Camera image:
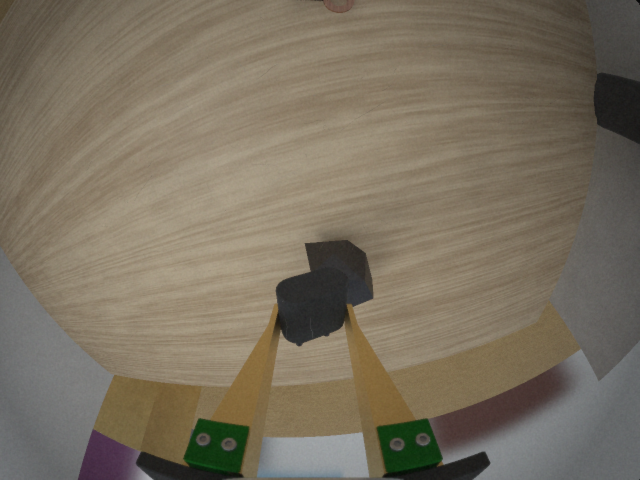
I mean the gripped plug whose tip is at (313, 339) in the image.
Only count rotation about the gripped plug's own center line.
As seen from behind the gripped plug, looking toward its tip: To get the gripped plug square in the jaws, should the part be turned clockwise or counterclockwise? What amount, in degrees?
24 degrees clockwise

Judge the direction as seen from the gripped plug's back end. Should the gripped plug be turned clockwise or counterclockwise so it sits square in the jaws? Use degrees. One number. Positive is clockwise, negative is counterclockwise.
24

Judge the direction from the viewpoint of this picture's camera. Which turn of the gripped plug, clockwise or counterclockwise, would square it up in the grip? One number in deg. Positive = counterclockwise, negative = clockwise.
-24
